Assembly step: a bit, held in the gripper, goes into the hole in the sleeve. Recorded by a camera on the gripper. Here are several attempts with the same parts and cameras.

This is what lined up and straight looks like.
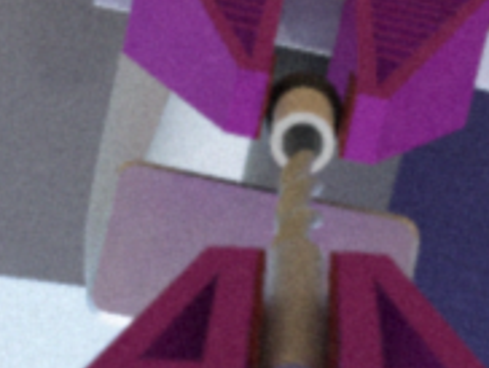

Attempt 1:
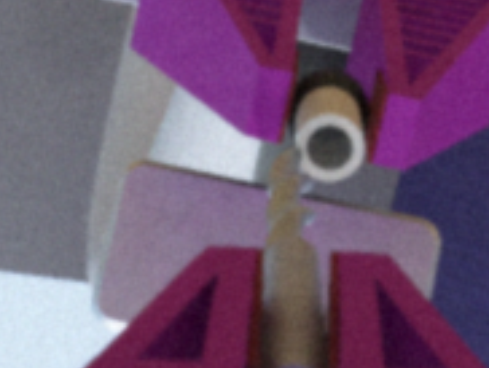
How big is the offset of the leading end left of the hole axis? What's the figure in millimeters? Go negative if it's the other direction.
4.7
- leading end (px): [289, 165]
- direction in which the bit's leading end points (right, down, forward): [0.00, -0.23, 0.97]

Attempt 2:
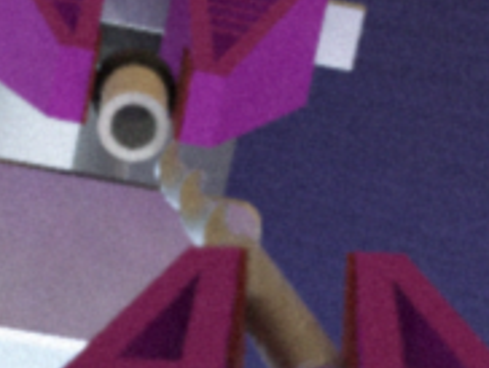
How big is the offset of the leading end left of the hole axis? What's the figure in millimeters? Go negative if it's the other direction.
-4.0
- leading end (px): [168, 160]
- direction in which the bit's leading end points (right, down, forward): [-0.25, -0.25, 0.94]

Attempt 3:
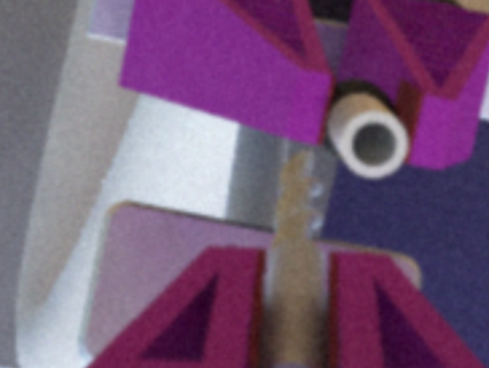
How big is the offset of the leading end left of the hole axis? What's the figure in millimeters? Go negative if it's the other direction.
9.2
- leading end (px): [301, 169]
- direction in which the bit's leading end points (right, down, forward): [0.02, -0.23, 0.97]

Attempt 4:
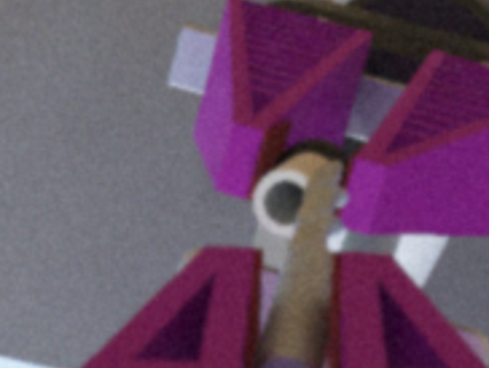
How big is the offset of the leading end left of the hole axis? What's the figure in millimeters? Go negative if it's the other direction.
-5.7
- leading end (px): [329, 180]
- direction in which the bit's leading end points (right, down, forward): [0.08, -0.20, 0.98]

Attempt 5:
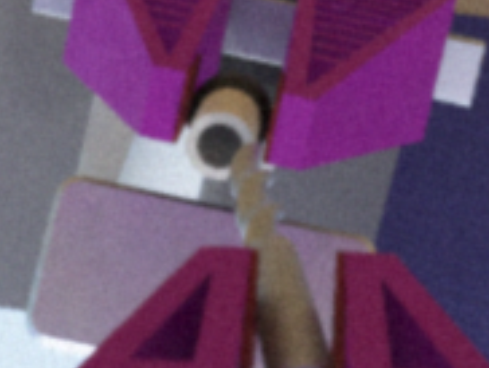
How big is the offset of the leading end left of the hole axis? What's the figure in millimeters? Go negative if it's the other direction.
-3.3
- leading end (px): [247, 160]
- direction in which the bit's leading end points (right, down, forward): [-0.09, -0.25, 0.96]
